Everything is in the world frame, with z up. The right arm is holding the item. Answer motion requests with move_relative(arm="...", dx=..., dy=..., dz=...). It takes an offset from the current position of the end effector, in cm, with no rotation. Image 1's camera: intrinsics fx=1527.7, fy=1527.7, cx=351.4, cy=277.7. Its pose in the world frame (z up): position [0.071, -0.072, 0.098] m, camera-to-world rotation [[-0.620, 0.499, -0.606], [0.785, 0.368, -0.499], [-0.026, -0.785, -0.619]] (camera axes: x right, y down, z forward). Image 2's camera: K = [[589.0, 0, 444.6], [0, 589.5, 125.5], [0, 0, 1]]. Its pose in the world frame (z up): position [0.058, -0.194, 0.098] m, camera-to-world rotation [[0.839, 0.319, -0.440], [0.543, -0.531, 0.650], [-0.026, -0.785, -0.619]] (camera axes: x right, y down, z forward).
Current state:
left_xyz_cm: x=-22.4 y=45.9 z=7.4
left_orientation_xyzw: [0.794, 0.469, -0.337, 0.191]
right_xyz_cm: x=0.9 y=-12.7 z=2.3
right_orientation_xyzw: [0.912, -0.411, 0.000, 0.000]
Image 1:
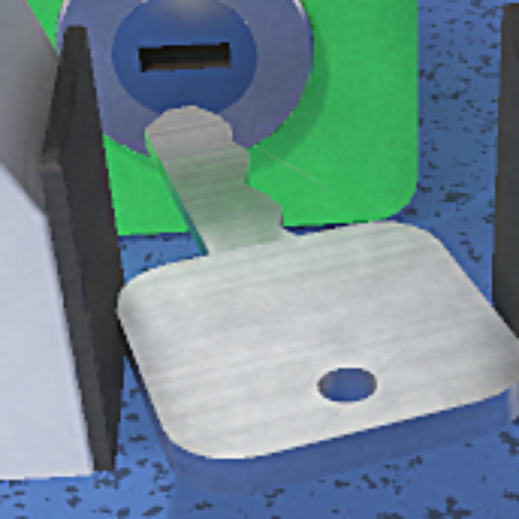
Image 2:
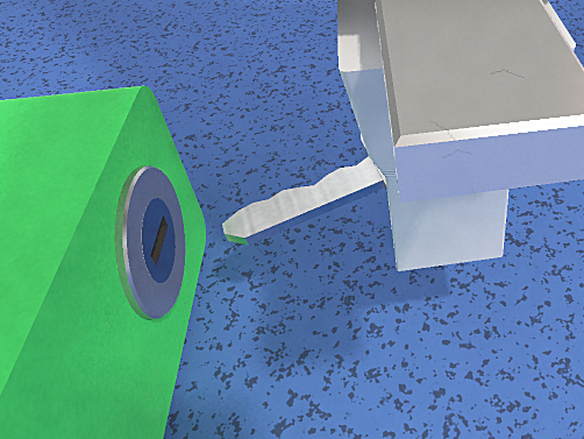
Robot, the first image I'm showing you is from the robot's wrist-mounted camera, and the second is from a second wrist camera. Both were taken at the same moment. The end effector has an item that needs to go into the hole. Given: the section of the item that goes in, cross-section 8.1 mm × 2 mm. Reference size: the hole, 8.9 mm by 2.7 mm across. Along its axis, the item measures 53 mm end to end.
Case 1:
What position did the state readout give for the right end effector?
x=0.9 y=-12.7 z=2.3

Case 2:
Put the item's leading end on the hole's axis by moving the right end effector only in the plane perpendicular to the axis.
move_relative(arm="right", dx=0.0, dy=0.0, dz=0.0)
